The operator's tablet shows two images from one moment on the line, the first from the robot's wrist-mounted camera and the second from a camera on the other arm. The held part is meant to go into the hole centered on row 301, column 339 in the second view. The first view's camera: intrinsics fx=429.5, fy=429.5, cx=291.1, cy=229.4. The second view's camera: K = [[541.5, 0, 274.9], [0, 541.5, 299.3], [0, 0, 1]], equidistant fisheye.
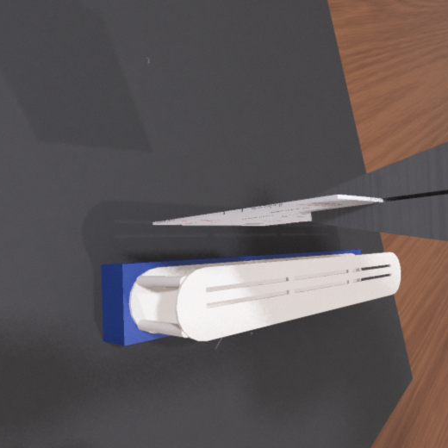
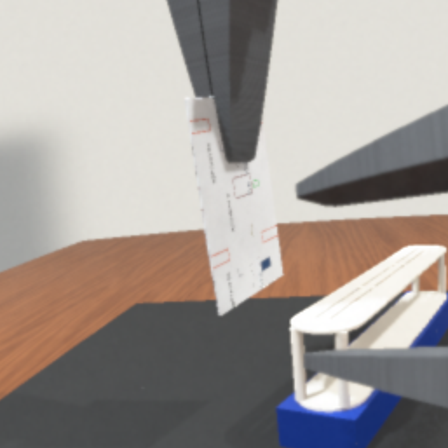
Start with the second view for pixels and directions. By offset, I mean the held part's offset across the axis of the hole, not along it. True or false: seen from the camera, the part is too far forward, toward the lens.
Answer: True
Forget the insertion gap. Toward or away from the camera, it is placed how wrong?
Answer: Too much toward the camera
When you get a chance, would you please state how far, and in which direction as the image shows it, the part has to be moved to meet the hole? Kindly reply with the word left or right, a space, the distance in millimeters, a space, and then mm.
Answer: right 39 mm
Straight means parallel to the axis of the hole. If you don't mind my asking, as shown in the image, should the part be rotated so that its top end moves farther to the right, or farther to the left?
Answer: Its top end should move 2.6° farther to the right.
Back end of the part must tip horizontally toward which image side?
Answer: Right
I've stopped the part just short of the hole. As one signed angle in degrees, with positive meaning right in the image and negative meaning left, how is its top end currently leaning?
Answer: -2.6°
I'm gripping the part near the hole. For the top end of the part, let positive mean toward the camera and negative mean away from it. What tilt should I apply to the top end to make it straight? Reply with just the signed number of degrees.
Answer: -4.5
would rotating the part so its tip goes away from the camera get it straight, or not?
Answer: no
